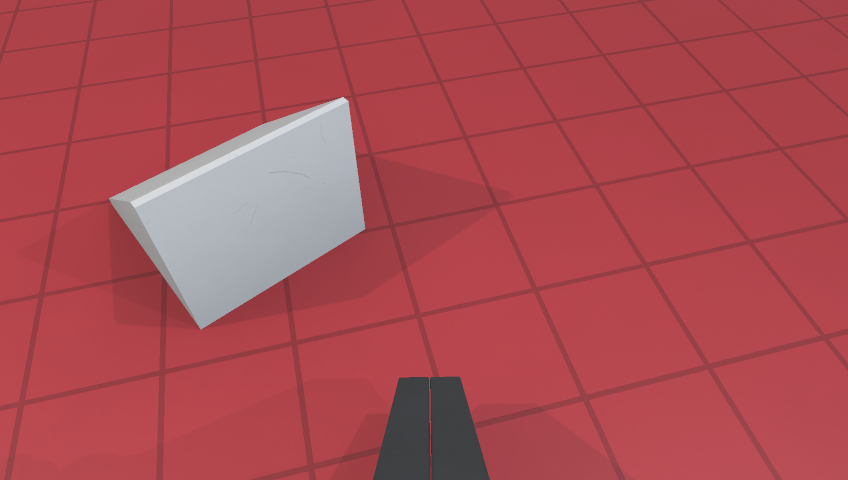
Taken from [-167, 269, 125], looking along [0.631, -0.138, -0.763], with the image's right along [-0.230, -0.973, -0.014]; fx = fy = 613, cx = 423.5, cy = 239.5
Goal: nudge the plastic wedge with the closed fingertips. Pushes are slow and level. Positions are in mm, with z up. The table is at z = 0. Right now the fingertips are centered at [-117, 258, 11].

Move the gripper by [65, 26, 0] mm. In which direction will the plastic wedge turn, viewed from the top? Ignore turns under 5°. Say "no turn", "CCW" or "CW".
CCW

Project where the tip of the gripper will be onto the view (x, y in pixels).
[271, 206]

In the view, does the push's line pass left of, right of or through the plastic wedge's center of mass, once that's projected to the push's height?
Right of it

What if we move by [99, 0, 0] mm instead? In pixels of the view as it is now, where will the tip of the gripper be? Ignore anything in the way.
[351, 108]
